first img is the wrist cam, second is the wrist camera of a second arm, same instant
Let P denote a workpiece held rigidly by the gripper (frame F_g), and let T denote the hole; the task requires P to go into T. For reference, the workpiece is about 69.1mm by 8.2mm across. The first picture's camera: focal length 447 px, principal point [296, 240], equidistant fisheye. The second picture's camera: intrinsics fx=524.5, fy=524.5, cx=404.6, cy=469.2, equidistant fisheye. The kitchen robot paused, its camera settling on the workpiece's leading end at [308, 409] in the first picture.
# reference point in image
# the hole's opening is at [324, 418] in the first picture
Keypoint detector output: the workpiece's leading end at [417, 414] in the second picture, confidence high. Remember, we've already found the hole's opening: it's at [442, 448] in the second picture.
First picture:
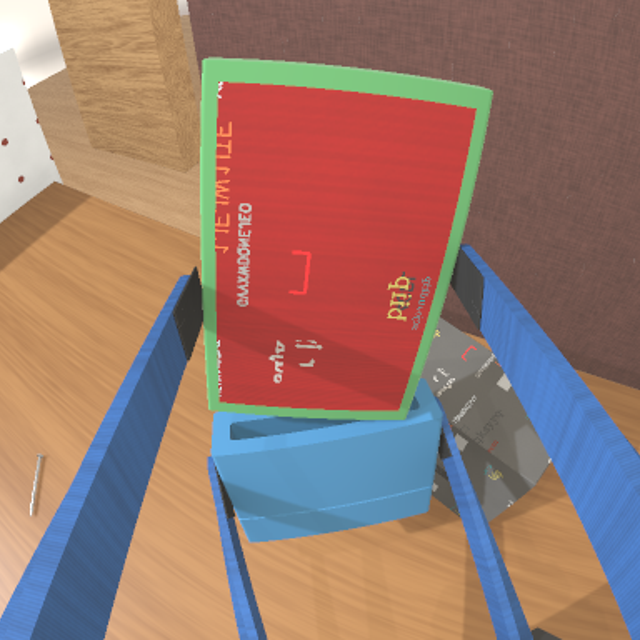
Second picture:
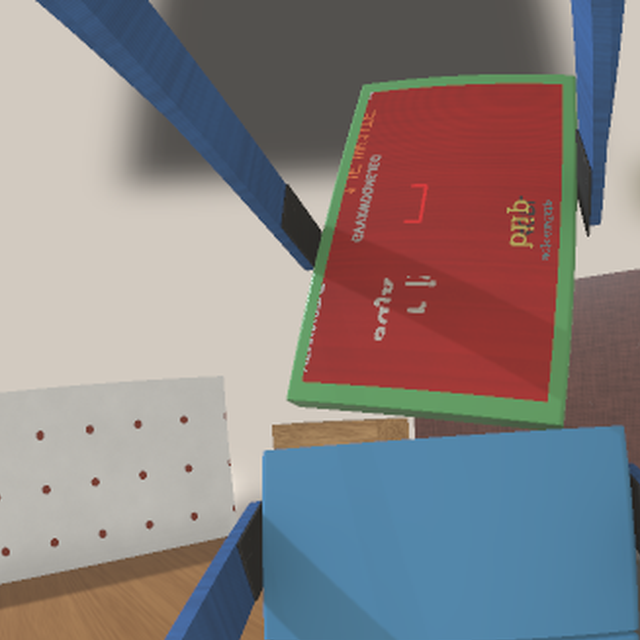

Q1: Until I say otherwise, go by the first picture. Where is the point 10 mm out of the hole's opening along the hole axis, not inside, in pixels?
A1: [322, 399]
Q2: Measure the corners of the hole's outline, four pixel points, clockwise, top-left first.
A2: [230, 422], [413, 392], [420, 408], [229, 440]
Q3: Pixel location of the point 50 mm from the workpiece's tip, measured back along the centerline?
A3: [325, 291]
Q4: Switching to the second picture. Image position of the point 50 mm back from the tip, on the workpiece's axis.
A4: [444, 234]
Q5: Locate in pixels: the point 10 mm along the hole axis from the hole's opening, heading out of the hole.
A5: [440, 408]
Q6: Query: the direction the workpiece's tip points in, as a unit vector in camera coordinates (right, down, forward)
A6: [-0.15, 0.99, -0.08]
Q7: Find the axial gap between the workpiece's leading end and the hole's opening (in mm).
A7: 8.2 mm
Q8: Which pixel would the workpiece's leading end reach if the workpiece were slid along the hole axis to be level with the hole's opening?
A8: [419, 447]
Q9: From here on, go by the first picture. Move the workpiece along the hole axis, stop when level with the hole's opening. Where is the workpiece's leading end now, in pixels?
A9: [311, 425]
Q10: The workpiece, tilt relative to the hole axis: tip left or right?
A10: left
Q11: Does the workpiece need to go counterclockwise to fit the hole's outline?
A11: Yes
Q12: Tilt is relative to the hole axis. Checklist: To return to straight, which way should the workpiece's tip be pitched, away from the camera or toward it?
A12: The tip should be pitched 3.4° toward the camera.
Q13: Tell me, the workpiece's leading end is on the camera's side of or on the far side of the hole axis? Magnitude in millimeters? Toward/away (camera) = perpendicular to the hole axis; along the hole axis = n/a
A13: camera's side, 2.4 mm
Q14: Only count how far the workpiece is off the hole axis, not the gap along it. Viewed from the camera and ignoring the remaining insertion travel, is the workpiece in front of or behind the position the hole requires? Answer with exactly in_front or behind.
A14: in_front
